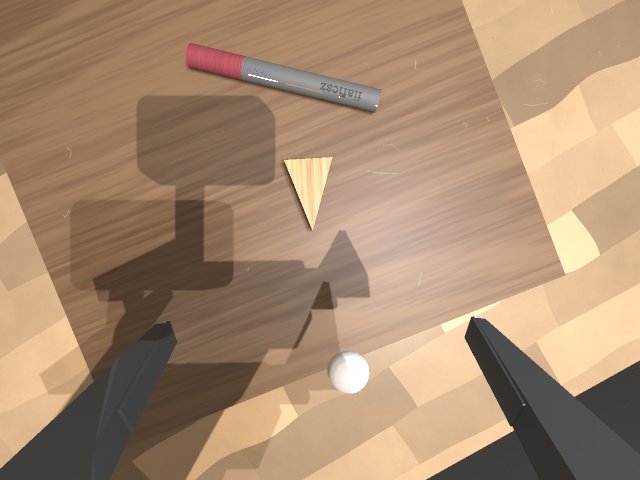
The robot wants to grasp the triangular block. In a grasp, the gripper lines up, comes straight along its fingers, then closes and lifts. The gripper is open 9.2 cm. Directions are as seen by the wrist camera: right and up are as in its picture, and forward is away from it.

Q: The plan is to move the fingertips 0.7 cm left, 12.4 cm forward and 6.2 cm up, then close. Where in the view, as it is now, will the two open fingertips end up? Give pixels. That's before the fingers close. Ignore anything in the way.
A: (246, 193) and (374, 191)

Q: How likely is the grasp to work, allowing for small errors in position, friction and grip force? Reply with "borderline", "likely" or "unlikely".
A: borderline

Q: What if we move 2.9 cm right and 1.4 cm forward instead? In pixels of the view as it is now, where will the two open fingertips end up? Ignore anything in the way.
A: (273, 319) and (528, 315)

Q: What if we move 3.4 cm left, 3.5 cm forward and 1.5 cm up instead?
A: (134, 272) and (349, 269)
